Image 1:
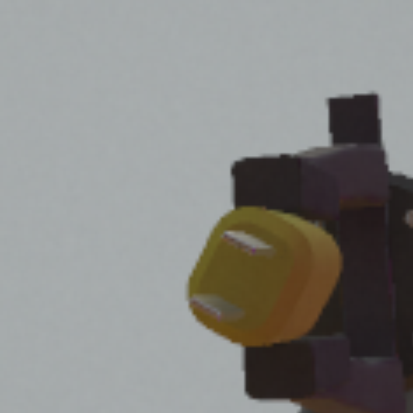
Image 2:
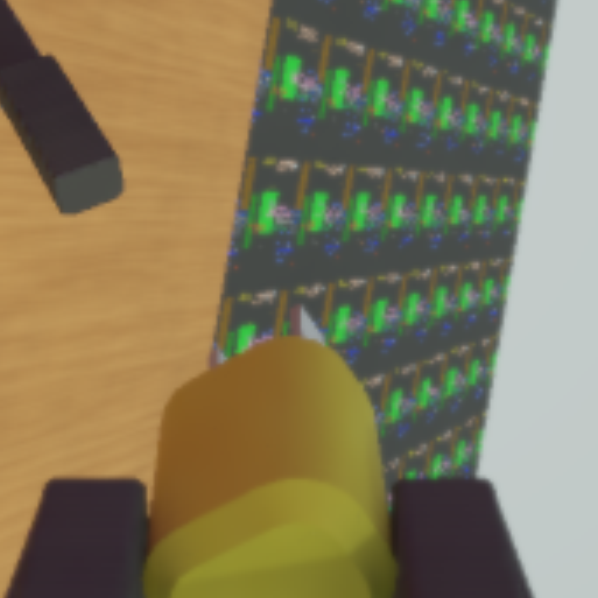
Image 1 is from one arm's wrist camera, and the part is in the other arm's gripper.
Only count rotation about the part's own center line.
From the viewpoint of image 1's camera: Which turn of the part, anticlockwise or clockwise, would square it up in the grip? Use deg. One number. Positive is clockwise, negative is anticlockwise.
-31
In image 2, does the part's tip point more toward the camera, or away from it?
Away
